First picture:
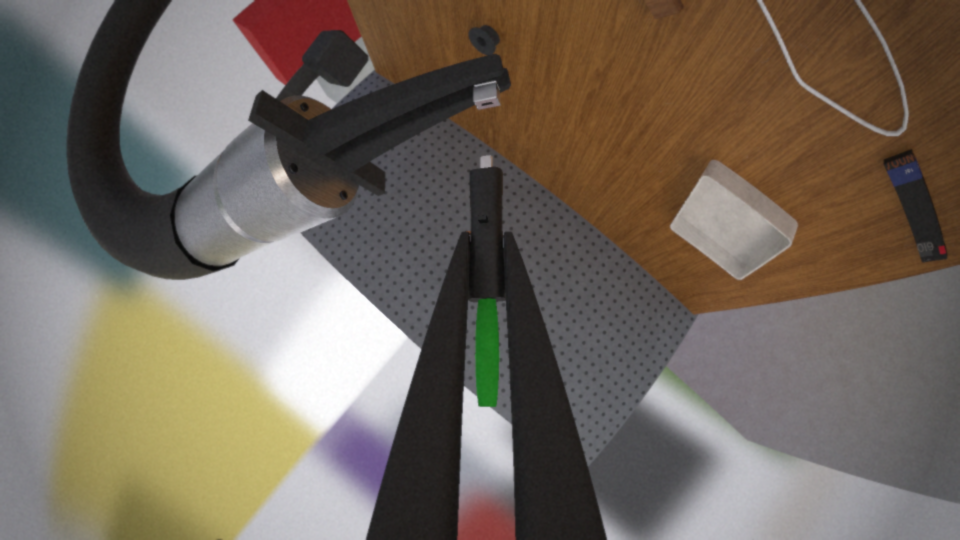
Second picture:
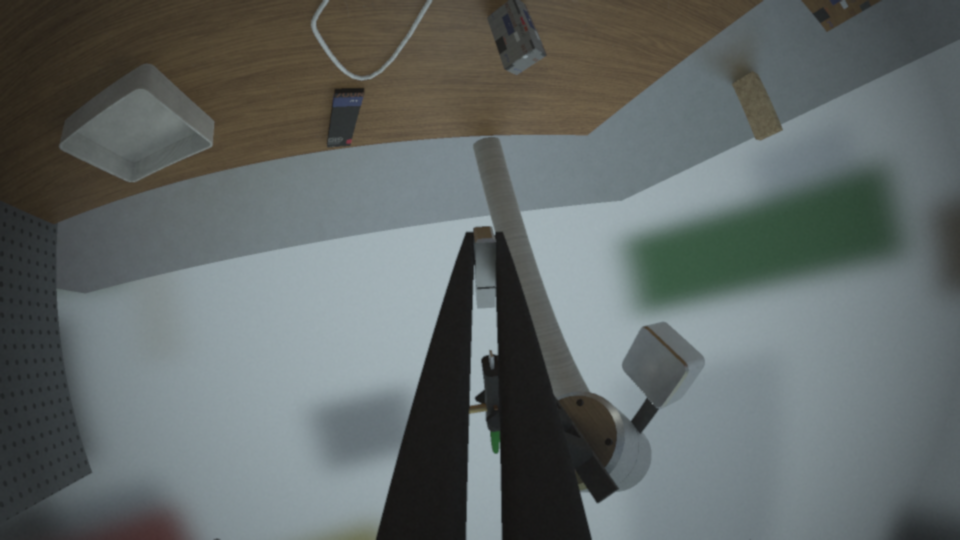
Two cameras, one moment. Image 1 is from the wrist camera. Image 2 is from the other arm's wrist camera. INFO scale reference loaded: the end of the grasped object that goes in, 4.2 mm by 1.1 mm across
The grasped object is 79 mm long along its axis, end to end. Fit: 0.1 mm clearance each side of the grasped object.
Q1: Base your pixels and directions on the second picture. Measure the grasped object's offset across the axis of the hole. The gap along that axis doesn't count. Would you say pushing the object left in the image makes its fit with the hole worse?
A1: No
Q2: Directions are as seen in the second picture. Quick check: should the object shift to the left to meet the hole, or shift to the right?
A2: It should shift to the left.
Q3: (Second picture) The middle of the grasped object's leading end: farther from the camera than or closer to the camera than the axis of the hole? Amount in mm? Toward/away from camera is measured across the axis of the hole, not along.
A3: Farther, 0.2 mm
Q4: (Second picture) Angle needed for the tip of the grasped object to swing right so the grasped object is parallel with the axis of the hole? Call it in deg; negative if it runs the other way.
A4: 2
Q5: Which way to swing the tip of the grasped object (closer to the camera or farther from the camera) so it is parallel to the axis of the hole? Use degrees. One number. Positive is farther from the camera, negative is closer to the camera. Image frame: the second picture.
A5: 1
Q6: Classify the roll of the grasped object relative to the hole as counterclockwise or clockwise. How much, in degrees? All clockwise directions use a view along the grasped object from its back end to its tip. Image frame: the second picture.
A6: Clockwise, 4 deg
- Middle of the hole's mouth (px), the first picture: (487, 103)
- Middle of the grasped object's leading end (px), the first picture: (486, 156)
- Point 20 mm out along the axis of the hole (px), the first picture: (487, 147)
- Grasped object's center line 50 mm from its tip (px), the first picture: (487, 305)
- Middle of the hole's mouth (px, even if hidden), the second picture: (484, 299)
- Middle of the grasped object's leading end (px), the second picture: (491, 353)
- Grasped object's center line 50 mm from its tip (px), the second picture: (494, 423)
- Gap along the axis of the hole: 25.1 mm
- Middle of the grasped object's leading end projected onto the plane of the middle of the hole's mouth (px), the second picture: (491, 299)
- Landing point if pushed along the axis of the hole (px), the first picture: (485, 100)
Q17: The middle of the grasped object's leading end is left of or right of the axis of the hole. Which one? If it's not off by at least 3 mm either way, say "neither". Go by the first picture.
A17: neither
